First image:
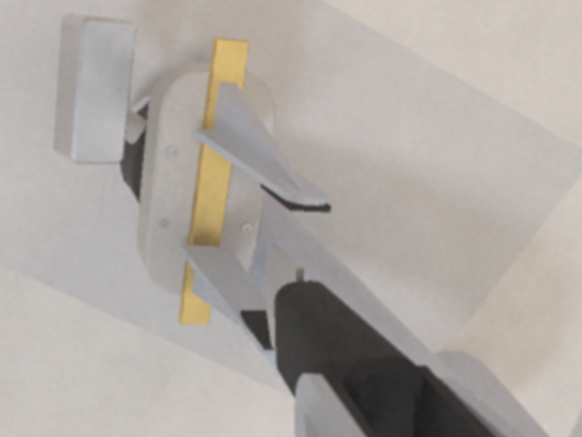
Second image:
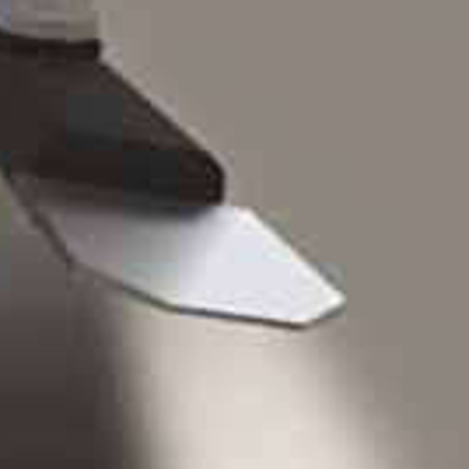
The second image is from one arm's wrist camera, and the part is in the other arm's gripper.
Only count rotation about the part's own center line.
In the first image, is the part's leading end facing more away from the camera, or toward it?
away
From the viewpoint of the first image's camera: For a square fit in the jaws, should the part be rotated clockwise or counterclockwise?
clockwise
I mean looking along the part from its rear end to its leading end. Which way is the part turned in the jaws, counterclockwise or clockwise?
counterclockwise
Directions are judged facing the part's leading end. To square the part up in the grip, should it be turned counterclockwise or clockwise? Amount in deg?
counterclockwise, 6 degrees
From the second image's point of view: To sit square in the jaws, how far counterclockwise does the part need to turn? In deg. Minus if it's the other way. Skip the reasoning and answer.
6
